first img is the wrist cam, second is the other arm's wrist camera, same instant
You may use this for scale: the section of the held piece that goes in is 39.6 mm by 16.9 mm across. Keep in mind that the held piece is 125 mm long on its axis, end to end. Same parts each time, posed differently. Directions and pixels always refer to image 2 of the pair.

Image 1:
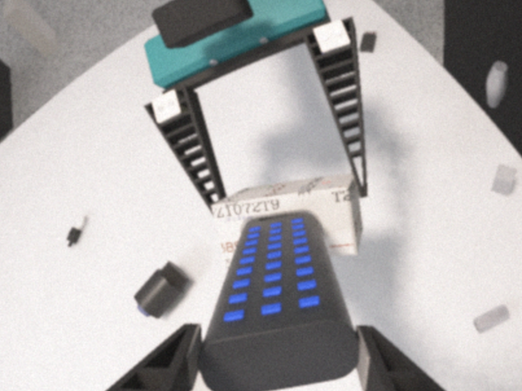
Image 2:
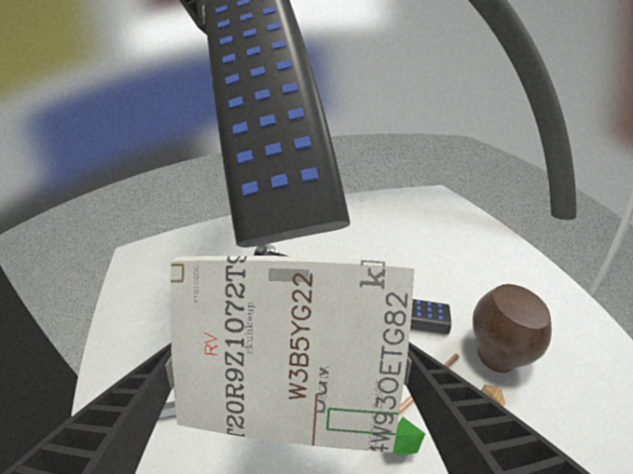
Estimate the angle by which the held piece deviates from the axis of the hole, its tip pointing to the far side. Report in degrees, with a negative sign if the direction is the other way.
-3

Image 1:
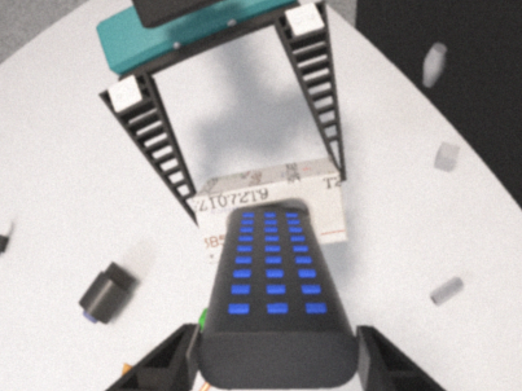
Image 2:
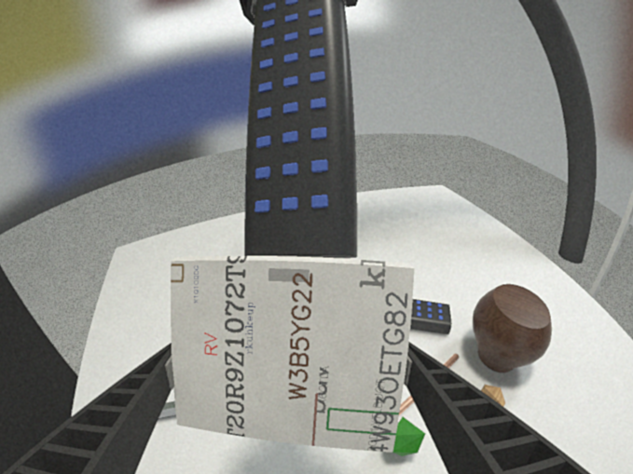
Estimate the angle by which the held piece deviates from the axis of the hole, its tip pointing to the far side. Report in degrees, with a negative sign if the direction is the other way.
0

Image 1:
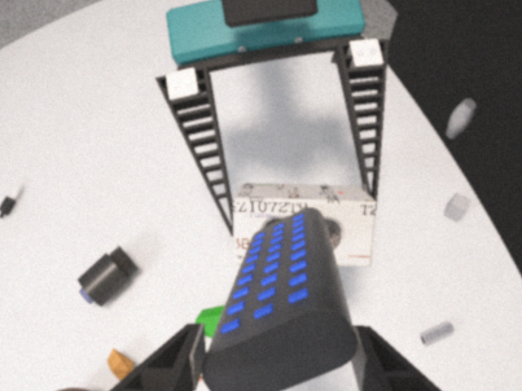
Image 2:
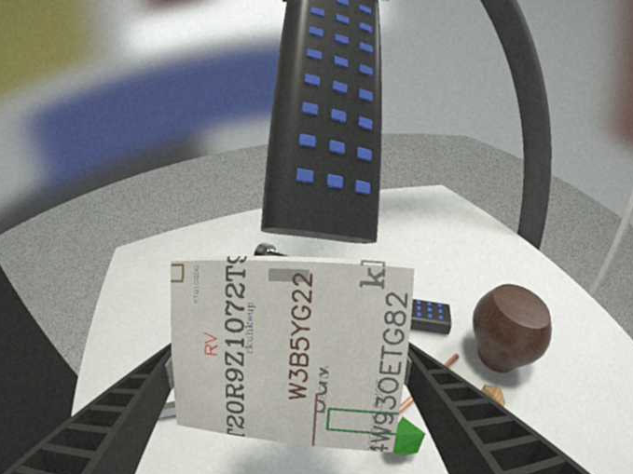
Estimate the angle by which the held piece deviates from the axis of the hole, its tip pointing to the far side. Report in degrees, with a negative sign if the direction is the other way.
1

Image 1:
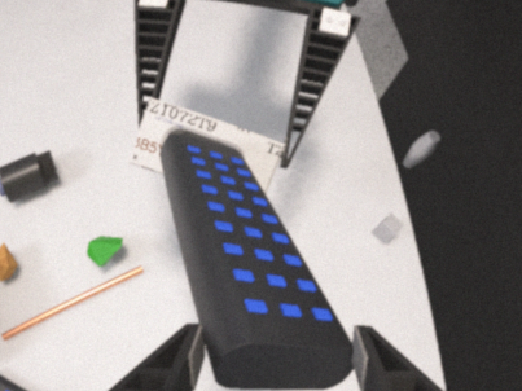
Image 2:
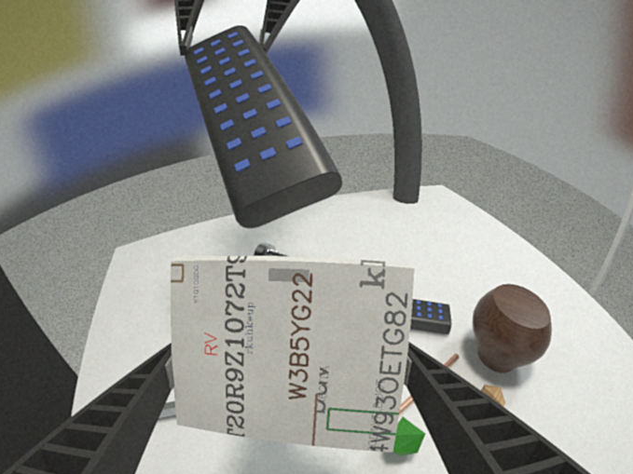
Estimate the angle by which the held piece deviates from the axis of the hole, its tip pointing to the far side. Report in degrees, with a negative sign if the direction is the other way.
-20
